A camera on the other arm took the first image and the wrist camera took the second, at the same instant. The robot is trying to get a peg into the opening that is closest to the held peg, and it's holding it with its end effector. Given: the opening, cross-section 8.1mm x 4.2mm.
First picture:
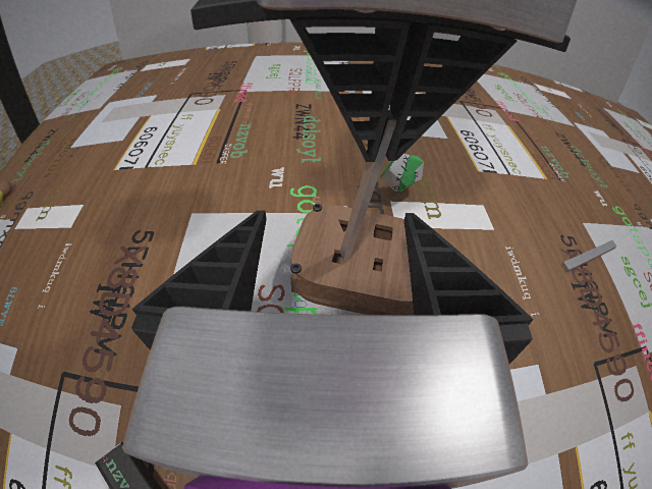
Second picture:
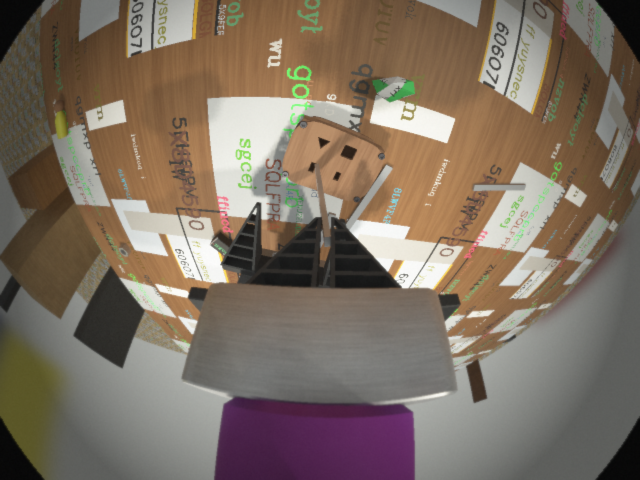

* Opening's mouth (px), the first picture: (337, 256)
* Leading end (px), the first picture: (344, 255)
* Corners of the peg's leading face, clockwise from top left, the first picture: (340, 249), (346, 249), (348, 260), (342, 261)
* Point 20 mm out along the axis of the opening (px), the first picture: (340, 230)
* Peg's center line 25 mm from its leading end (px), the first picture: (355, 222)
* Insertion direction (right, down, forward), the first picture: [-0.04, 0.63, 0.78]
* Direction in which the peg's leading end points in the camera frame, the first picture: [-0.15, 0.61, 0.78]
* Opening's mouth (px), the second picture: (312, 167)
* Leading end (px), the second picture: (316, 167)
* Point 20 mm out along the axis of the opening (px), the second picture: (310, 179)
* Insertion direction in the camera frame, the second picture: [0.02, -0.68, 0.73]
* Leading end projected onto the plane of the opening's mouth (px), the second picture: (316, 167)
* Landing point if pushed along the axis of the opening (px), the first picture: (344, 255)
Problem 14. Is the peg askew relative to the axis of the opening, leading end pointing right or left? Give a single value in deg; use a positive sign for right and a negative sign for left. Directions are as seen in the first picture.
-6
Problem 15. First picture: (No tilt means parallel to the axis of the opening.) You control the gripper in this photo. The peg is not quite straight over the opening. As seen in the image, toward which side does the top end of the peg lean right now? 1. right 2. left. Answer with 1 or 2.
1
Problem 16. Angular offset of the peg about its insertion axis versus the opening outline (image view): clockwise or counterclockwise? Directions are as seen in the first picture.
counterclockwise
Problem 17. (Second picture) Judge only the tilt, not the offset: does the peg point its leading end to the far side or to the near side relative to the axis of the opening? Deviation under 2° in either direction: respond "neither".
neither
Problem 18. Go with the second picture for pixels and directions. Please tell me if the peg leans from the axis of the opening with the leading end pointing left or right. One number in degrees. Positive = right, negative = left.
-6
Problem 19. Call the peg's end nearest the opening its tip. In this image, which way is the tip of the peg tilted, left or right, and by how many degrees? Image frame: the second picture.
Left, 6 degrees
